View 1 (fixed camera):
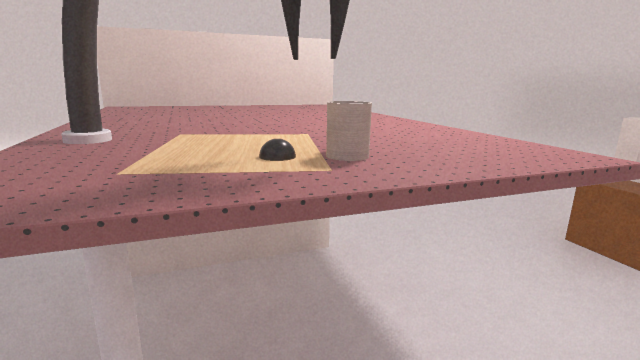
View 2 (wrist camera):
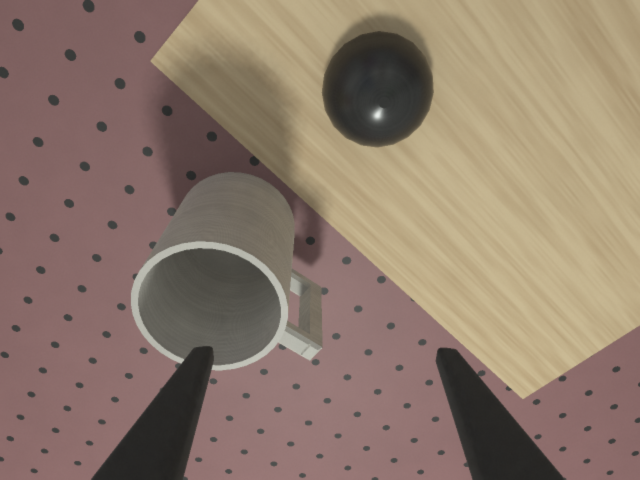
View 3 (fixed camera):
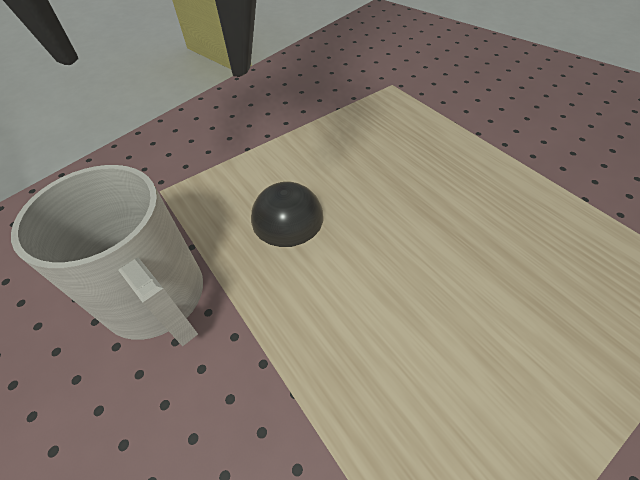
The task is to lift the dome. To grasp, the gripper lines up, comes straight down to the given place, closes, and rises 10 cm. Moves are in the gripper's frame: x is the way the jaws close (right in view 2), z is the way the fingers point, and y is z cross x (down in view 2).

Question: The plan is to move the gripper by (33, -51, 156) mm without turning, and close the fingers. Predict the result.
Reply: It's held firmly, and lifts cleanly.
